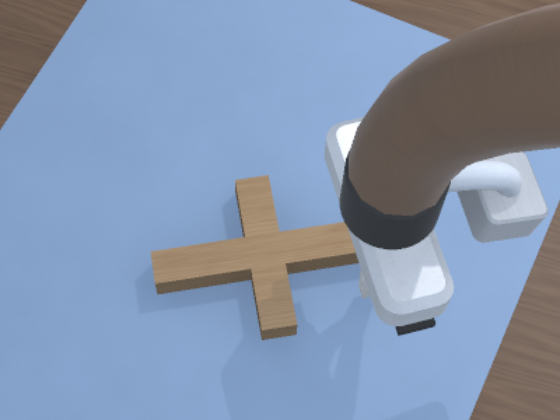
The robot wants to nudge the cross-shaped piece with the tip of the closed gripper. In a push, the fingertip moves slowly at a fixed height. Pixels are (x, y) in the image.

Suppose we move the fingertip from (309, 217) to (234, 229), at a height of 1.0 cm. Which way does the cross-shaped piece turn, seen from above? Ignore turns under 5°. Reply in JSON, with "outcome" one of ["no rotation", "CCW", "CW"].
{"outcome": "CCW"}
